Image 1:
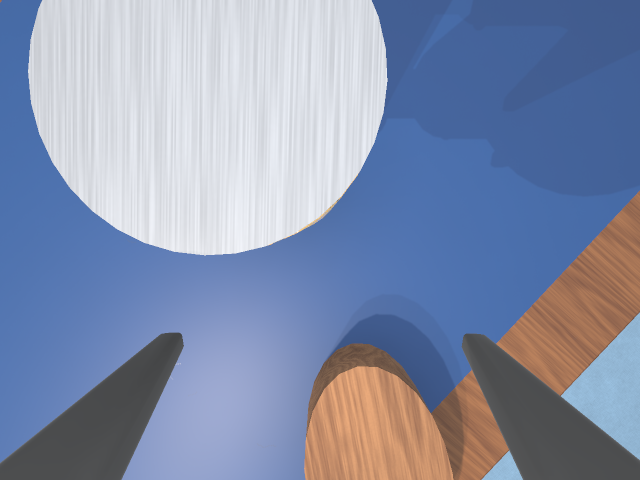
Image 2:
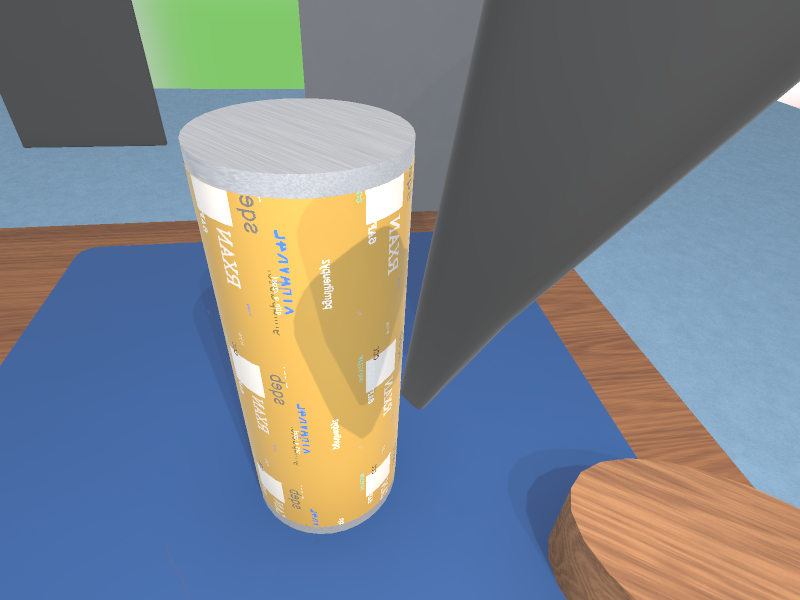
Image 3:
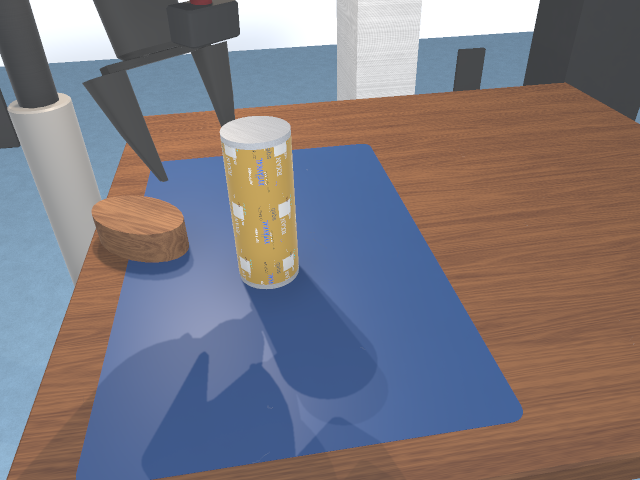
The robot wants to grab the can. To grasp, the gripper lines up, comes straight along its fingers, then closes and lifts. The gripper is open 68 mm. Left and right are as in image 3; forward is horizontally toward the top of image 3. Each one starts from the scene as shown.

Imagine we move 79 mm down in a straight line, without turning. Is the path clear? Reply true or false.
false

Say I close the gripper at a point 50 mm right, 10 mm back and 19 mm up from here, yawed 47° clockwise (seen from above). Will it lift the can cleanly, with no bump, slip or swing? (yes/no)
yes

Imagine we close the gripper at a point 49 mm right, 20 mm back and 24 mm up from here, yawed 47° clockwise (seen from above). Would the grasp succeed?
Yes
